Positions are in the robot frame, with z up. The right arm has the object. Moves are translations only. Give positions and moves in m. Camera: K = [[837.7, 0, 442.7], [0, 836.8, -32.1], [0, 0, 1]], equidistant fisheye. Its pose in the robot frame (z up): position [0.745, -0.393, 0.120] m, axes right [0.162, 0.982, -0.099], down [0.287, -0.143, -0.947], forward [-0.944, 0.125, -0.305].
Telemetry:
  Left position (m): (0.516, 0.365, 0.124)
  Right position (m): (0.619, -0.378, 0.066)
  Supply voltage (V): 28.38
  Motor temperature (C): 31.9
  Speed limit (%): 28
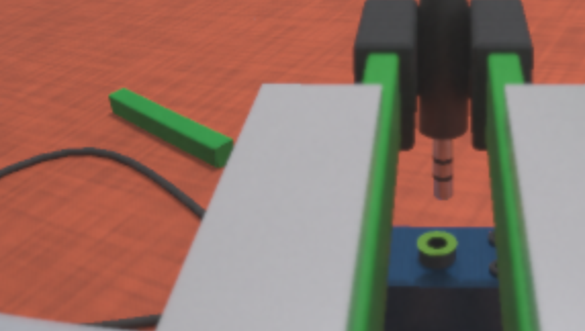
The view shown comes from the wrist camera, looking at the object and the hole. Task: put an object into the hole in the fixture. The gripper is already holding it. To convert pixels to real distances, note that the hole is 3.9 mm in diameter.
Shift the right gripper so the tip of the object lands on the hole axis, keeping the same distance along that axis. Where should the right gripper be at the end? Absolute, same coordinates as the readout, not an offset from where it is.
(0.617, -0.379, 0.066)
